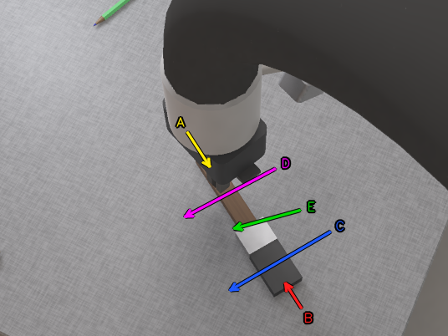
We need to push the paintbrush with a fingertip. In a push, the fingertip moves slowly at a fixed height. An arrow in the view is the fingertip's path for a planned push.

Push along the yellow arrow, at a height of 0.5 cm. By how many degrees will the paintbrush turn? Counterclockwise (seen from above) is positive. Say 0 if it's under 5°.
0

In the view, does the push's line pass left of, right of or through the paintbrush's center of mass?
Through it

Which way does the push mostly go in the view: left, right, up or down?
down

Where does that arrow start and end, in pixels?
From (187, 132) to (209, 166)
